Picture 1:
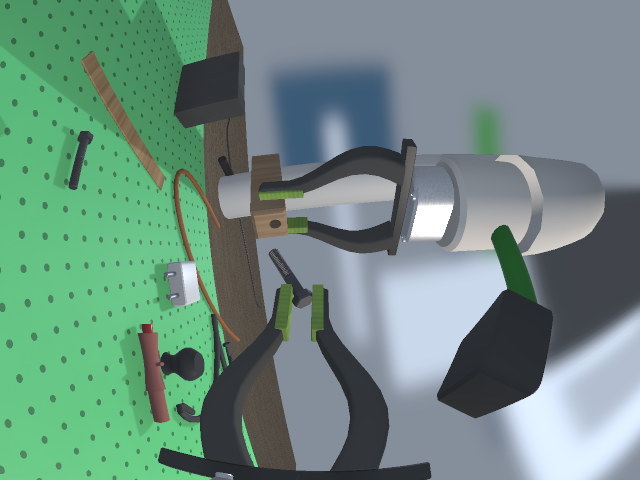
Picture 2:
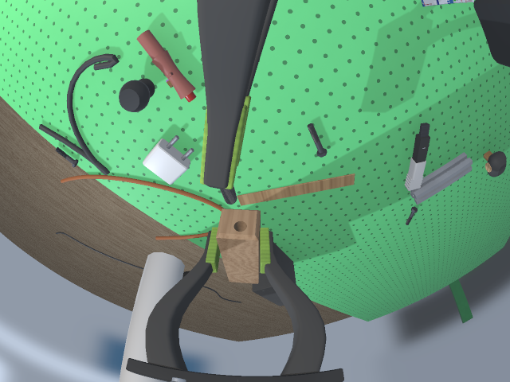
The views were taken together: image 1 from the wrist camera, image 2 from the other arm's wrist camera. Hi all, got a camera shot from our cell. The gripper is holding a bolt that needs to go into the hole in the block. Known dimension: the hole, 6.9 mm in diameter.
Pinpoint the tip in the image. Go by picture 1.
(273,252)

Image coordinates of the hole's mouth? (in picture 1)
(275,224)

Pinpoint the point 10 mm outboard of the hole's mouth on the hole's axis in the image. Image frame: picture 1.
(276,236)

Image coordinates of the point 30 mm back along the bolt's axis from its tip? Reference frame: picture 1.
(299,293)

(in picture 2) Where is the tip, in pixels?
(230,198)

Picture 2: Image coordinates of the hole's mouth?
(240,226)

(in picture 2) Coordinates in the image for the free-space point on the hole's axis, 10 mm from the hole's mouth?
(239,214)

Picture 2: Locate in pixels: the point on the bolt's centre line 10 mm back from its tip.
(227,190)

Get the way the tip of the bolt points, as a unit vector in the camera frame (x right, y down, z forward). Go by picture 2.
[0.04, 0.39, 0.92]

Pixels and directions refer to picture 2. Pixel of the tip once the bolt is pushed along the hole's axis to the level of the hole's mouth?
(234,222)

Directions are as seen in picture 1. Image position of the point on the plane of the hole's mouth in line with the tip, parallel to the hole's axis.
(271,229)

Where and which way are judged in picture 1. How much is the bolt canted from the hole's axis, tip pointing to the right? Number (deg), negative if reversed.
-21.1

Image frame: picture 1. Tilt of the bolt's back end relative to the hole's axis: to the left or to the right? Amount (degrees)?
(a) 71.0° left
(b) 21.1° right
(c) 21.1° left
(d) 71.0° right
b

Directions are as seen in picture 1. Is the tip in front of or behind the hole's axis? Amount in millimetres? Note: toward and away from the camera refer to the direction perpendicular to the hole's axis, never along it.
behind, 3.8 mm

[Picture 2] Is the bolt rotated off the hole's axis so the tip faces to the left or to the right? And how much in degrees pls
right, 4.1°
